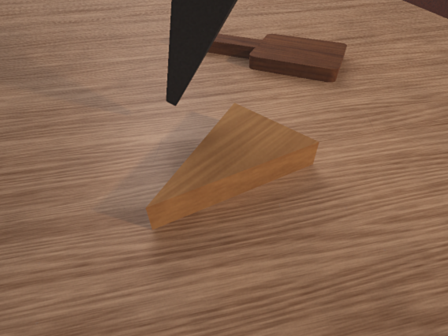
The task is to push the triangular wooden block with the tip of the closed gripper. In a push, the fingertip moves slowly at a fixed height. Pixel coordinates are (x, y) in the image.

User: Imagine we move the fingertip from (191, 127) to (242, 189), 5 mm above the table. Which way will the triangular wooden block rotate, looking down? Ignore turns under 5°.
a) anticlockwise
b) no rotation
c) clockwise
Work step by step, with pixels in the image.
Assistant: In the image, it goes mostly down.
The center of mass is at (238, 155). Projected to the push's height, it's at (238, 160).
The push's line passes left of the center of mass.
Pushing down, left of the center of mass, turns it counterclockwise.
Answer: a
